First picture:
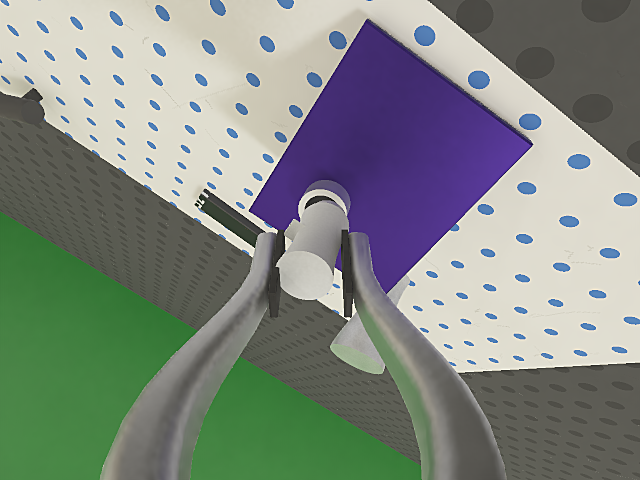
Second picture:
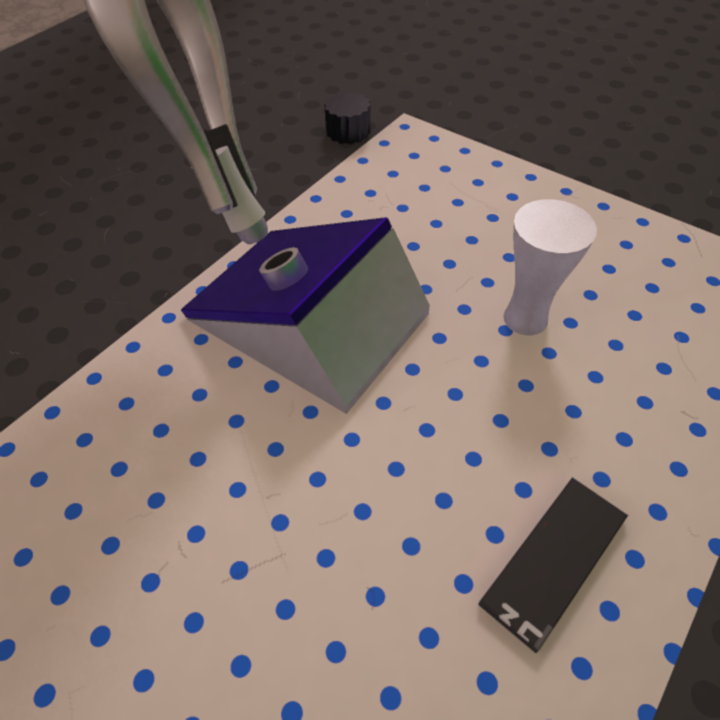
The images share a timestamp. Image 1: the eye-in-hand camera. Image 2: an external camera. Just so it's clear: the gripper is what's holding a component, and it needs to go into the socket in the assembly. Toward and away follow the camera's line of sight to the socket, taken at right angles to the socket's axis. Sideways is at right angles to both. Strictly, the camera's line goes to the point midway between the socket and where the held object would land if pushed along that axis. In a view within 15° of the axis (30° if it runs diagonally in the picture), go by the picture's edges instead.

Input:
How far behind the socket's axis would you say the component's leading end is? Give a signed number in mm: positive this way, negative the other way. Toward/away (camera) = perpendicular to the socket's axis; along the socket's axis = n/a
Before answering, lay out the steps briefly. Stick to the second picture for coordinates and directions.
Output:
The second picture: tip at (257, 237), socket at (278, 260)
The first picture: tip at (329, 213), socket at (322, 212)
Let g be the gap along the axis, d the offset away from the second picture's camera, and s the offset to the right in the second picture
s ≈ -2.6 mm
In the second picture it looks 11.7 mm out along the axis: 0.95 g + 0.32 d = 11.7
In the first picture it looks -0.5 mm out along the axis: 0.49 g - 0.64 d + 0.59 s = -0.5
Solving: g = 10.2 mm, d = 6.2 mm
=> 6.2
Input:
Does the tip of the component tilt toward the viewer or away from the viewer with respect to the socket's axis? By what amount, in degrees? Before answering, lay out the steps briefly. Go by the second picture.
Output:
Tip at (257, 237)
10 mm back along its center line: (244, 215)
If it were straight, that would be at (244, 216)
The difference has a component of 0.0 px away from the viewer
At about 0.64 px/mm, that's 0.0 / 0.64 = 0.0 mm
Its rear end leans asin(0.0 / 10) = 0° that way
=> 0°
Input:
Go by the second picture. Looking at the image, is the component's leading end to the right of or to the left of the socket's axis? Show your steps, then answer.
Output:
Tip at (257, 237), socket at (278, 260)
Gap along the axis ≈ 10.2 mm
Pushed straight in, it lands at (270, 259)
Its miss has a component of 6.6 px to the left
Scale that way ≈ 2.5 px/mm
Offset = 6.6 / 2.5 = 2.6 mm
=> Left
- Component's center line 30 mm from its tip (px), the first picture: (308, 265)
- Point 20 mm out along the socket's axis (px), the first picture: (309, 240)
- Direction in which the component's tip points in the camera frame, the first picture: [0.20, -0.50, 0.84]
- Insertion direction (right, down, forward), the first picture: [0.20, -0.49, 0.85]
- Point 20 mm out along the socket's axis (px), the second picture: (252, 216)
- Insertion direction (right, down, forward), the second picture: [0.43, 0.75, 0.50]
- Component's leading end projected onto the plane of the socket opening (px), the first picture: (334, 200)
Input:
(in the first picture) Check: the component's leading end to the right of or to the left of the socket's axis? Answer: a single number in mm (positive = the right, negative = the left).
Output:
2.4
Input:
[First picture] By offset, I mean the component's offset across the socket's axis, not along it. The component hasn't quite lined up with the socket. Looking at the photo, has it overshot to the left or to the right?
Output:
It has overshot to the right.
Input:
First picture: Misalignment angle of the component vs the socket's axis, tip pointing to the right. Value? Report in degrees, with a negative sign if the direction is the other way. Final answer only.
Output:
0
